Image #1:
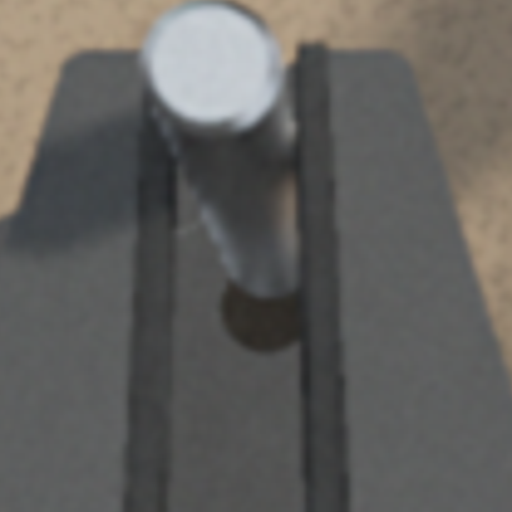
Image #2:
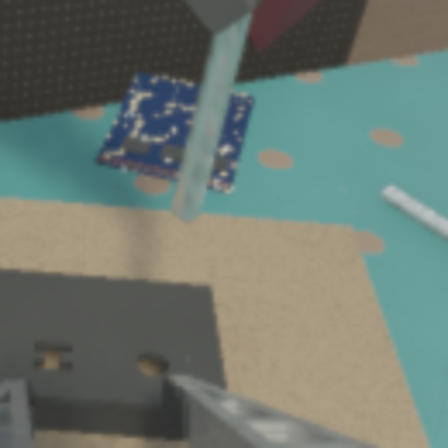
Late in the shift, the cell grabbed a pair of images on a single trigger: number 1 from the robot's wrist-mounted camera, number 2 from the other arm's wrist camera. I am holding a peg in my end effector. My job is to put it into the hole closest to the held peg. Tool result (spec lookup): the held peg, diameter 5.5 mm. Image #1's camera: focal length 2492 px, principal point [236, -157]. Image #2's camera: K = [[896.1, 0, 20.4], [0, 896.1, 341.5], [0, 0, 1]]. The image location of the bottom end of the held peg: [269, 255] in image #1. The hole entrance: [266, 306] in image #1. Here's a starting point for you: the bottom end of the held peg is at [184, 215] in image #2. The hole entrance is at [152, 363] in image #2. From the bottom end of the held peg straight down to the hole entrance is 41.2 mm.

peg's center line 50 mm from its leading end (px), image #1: [229, 126]
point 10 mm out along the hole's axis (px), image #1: [268, 293]
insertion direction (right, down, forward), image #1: [0.00, 0.28, 0.96]
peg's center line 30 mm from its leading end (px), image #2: [219, 71]
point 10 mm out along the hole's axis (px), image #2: [160, 332]
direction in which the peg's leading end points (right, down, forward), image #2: [-0.09, 0.74, 0.66]
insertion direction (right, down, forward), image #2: [-0.06, 0.72, 0.69]
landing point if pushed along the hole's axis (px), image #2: [150, 361]
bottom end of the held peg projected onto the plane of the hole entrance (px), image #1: [263, 314]

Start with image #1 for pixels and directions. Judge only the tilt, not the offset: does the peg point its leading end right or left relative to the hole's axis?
right

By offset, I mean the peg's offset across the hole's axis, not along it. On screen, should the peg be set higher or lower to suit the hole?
higher
